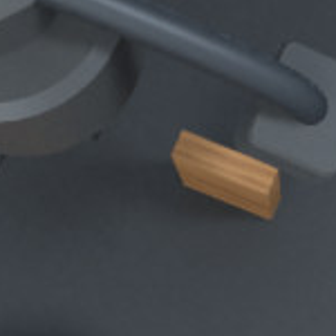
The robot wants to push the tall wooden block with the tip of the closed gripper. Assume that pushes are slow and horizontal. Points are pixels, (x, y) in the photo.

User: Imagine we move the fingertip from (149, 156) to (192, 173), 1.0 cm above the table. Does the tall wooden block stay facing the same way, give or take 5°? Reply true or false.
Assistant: true
